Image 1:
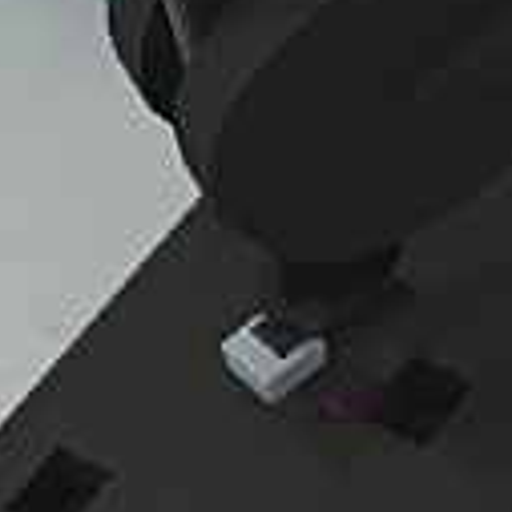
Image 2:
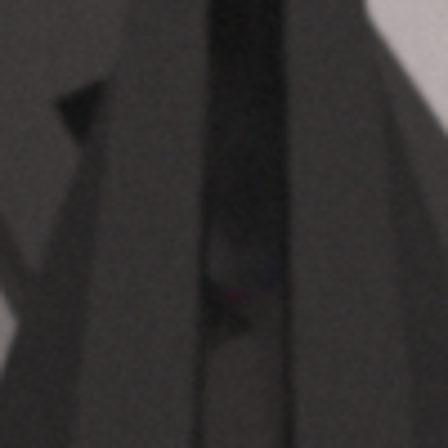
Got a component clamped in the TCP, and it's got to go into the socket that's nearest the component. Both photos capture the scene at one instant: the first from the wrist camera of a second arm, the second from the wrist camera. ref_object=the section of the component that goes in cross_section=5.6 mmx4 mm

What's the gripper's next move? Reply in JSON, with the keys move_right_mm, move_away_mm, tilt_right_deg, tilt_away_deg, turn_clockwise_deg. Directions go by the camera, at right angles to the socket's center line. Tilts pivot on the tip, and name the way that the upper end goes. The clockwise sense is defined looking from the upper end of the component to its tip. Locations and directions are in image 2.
{"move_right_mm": -2.9, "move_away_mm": -3.5, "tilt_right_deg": 1, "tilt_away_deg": -4, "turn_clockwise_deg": -15}
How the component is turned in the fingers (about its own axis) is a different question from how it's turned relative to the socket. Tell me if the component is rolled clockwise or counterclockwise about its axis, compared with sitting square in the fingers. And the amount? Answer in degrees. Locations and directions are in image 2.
15 deg counterclockwise
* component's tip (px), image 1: (359,386)
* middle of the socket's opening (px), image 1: (420,401)
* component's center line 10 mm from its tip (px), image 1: (336,307)
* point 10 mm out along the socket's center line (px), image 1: (407,316)
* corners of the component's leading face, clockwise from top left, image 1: (311,394), (369,346), (406,378), (348,426)
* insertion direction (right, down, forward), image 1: [0.00, 0.53, 0.85]
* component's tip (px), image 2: (244,267)
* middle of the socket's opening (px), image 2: (205,309)
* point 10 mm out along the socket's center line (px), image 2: (207,250)
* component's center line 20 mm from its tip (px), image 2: (245,127)
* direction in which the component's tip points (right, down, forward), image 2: [-0.01, 0.67, 0.74]
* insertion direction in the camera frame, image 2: [-0.04, 0.62, 0.78]
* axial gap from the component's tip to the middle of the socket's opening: 0.6 mm
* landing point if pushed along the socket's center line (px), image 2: (244,270)
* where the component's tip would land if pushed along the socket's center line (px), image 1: (359,391)
